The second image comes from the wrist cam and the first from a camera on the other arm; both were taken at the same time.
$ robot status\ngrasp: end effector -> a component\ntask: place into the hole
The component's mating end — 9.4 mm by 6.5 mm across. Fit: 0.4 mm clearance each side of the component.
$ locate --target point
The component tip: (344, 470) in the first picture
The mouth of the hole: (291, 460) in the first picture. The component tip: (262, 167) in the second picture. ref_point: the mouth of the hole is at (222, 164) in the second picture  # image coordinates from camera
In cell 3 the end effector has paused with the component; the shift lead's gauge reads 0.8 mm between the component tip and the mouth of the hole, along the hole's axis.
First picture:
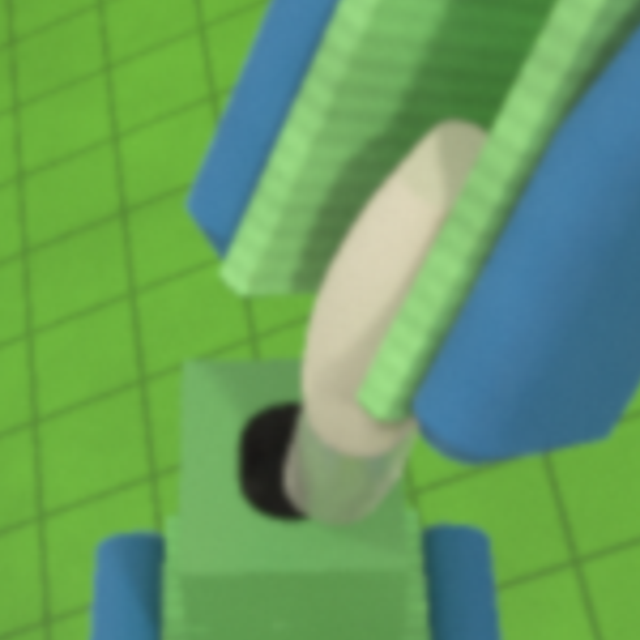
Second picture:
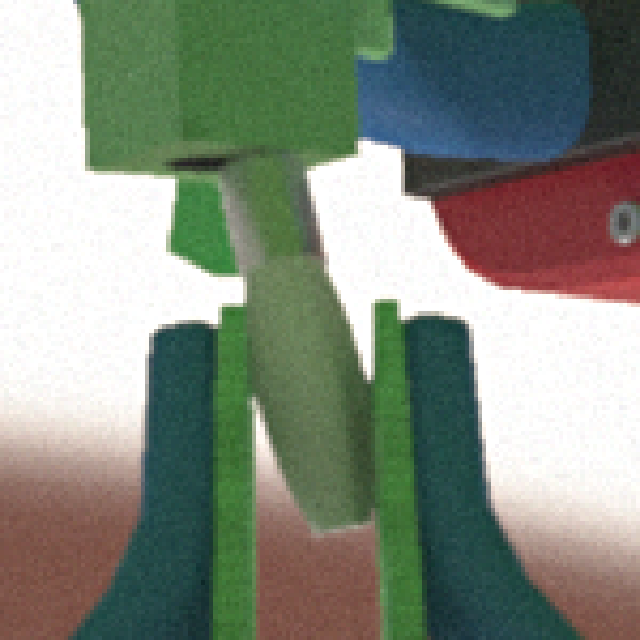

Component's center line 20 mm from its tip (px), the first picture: (409, 284)
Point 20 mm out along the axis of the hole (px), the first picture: (285, 252)
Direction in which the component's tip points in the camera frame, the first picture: [-0.16, 0.50, 0.85]
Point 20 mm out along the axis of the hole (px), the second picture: (234, 405)
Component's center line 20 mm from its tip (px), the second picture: (316, 404)
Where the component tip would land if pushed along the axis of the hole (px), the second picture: (262, 158)
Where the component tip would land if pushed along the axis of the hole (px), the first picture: (344, 477)
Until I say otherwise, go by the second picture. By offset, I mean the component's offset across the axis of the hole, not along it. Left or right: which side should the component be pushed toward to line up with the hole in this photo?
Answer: left
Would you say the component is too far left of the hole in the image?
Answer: No
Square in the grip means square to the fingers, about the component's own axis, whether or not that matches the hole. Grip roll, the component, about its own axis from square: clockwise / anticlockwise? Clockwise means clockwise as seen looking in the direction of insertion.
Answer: Anticlockwise
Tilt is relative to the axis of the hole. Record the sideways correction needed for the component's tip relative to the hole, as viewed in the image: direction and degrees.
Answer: Right, 9°
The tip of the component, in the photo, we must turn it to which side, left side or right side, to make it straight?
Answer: right
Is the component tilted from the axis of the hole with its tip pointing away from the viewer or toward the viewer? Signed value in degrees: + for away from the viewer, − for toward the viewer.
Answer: 5
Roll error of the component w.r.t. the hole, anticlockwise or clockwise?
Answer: Clockwise
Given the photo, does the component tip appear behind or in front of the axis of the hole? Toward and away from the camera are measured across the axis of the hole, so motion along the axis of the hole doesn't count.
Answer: In front
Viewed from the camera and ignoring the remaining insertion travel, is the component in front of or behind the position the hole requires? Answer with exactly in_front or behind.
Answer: in_front
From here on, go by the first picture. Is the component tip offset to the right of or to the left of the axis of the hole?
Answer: Right
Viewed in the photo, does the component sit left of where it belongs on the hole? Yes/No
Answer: No
